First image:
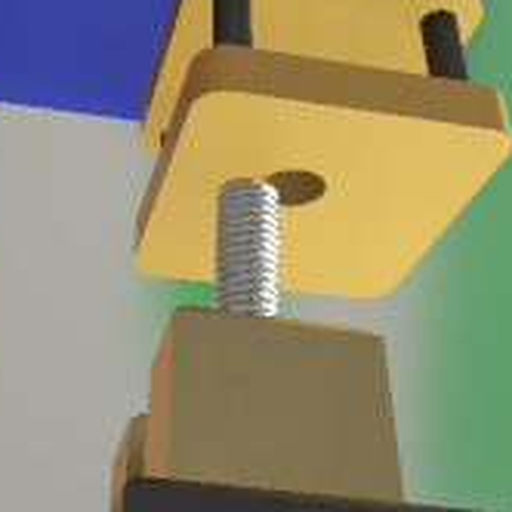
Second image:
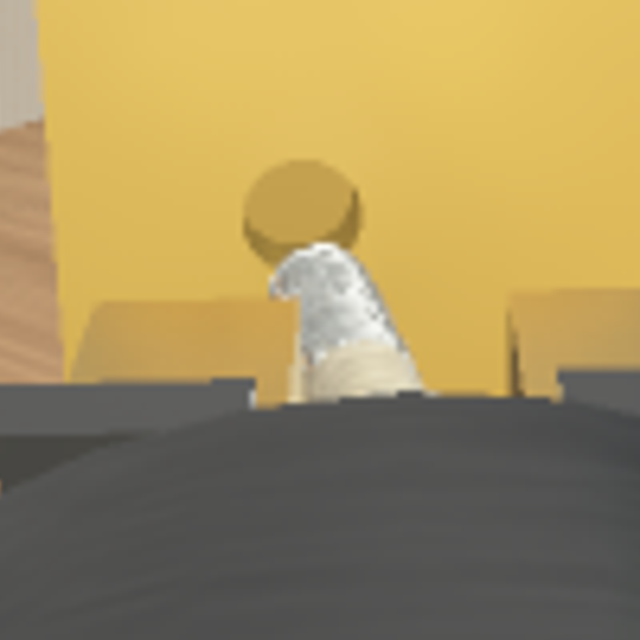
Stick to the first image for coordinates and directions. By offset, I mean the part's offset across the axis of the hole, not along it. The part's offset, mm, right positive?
-5.7 mm

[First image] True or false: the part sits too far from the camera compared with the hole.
False

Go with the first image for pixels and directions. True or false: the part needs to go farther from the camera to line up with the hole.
True

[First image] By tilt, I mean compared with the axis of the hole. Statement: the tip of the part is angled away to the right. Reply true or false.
true

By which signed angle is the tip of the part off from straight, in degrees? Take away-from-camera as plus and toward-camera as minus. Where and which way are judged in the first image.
-3°

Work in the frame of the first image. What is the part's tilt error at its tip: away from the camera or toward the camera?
The tip is off by 3° toward the camera.

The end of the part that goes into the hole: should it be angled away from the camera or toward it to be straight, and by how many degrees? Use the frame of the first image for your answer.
Away from the camera, 3°
